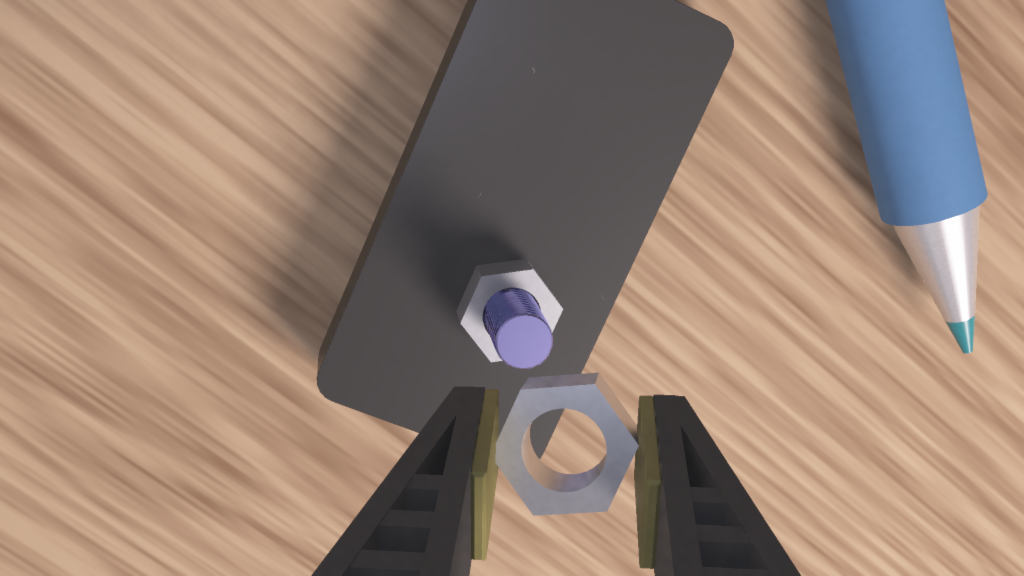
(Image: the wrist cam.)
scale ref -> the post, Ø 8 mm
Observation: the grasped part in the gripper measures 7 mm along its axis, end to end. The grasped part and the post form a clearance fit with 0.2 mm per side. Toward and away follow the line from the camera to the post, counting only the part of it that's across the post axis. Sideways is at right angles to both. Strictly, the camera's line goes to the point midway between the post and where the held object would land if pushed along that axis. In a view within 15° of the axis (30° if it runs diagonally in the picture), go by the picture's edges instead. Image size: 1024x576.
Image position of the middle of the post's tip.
[524, 341]

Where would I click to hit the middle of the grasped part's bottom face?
[569, 434]

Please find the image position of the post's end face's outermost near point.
[512, 317]

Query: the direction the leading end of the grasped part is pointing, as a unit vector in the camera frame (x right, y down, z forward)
[0.14, -0.10, 0.98]

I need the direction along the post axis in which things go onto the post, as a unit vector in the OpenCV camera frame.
[-0.13, -0.25, 0.96]

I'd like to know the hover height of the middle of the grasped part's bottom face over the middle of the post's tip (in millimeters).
33.0 mm

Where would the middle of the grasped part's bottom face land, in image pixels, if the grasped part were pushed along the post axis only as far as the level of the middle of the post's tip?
[524, 340]

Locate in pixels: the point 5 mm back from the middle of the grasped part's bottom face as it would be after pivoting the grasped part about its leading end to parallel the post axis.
[579, 453]

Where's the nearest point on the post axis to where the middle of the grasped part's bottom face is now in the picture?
[570, 436]

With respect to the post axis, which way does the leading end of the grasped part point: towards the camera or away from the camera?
away

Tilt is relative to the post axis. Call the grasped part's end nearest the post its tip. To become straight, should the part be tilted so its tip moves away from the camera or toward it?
It should be tilted so its tip moves toward the camera.

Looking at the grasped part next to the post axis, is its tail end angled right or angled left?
left

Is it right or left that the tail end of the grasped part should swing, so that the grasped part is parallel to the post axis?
right
